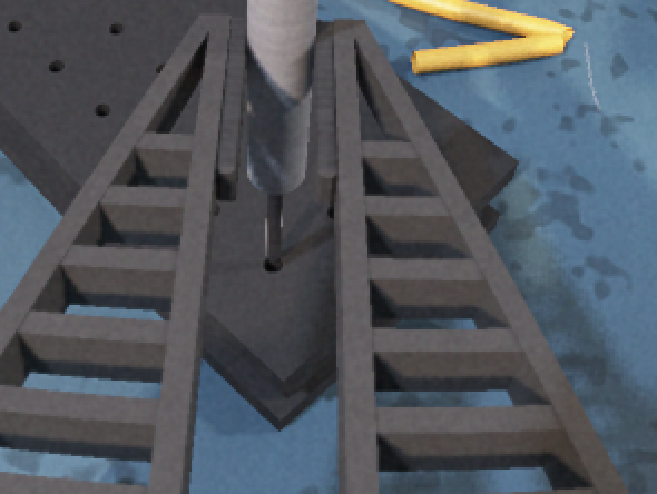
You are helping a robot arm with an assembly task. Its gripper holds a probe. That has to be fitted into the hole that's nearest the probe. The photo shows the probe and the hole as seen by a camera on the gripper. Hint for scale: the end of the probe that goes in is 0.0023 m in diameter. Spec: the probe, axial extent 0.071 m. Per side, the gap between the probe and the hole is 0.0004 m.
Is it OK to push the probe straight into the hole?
Yes. It's lined up and straight, so guide it straight in.
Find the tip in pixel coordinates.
(272, 264)
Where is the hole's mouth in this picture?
(272, 264)
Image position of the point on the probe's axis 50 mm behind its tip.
(281, 40)
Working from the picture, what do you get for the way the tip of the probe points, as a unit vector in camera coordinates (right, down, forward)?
[-0.01, 0.71, 0.71]
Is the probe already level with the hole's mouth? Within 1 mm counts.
Yes
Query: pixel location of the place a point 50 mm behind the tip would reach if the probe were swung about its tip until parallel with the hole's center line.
(281, 40)
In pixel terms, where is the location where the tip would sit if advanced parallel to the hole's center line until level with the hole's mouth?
(272, 264)
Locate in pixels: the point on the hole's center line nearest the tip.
(272, 264)
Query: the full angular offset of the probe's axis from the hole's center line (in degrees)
0°
